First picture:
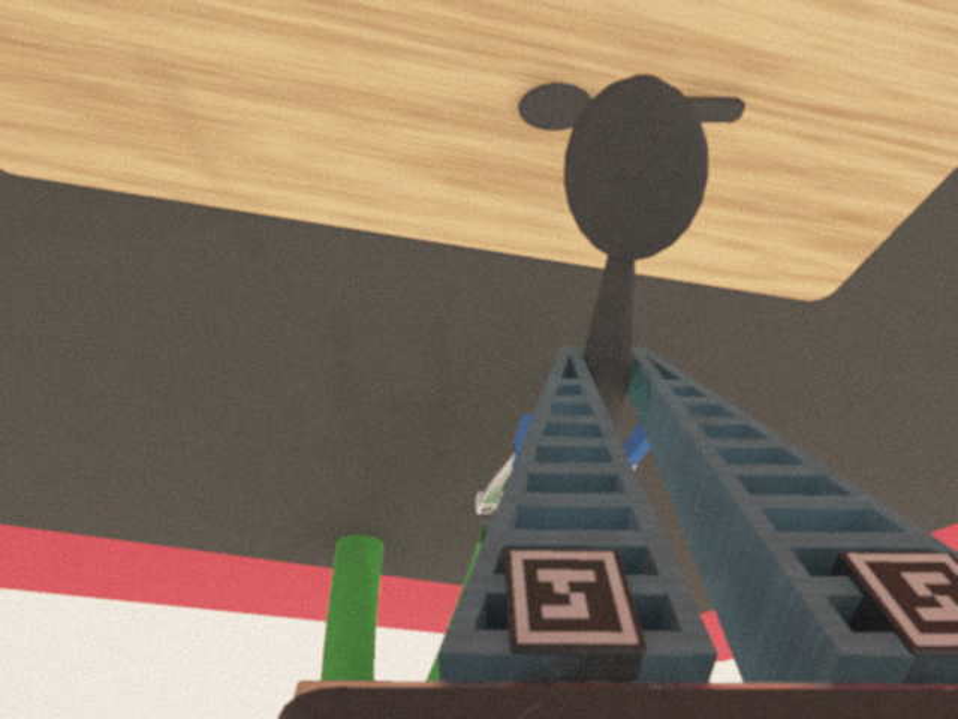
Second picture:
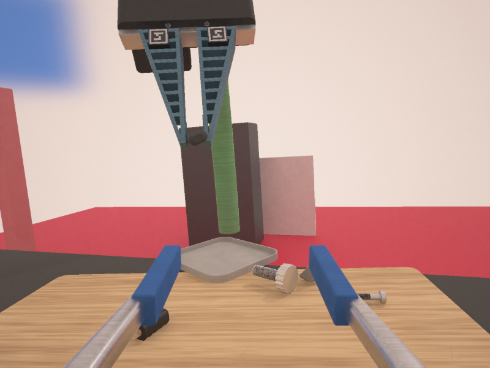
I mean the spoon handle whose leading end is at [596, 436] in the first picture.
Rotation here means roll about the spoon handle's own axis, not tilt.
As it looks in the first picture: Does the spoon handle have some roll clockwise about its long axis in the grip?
Yes
